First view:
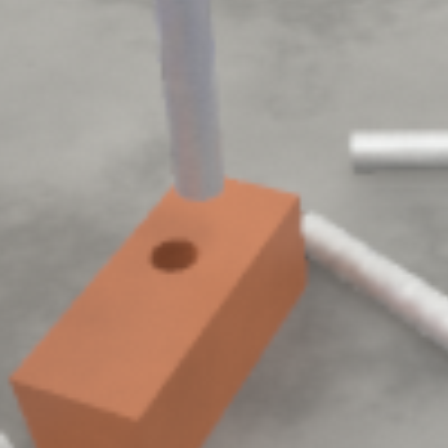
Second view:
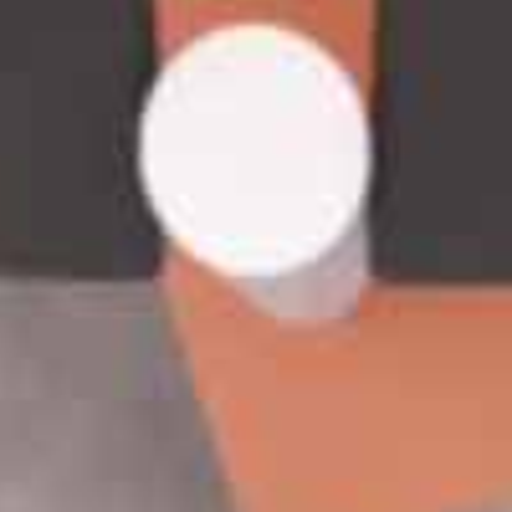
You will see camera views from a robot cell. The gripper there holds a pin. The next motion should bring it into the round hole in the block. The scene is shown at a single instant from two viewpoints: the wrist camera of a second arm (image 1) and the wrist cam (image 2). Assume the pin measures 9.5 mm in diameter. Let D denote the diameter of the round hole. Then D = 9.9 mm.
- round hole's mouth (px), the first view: (174, 255)
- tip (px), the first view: (200, 185)
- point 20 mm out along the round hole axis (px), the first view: (157, 174)
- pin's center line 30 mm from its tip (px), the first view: (186, 44)
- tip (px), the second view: (303, 253)
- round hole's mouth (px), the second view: (339, 177)
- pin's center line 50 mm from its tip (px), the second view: (268, 181)
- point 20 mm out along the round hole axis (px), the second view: (345, 131)
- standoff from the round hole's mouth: 14 mm
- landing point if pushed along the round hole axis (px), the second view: (302, 275)
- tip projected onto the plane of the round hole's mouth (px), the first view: (210, 243)

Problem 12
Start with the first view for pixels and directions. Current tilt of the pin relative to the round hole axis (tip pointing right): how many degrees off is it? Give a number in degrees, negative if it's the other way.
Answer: -3

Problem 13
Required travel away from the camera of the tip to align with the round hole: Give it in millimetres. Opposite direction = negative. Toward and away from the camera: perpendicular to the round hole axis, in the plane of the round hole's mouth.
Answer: -2

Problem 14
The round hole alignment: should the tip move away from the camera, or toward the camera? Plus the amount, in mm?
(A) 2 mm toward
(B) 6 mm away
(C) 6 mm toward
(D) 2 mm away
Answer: A

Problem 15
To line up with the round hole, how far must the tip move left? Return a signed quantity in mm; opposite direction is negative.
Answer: +7

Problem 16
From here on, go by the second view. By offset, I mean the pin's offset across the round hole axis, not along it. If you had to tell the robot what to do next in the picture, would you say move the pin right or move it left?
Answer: I'd say move it right.

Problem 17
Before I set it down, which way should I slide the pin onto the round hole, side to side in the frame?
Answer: Right

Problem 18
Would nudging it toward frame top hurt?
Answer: No
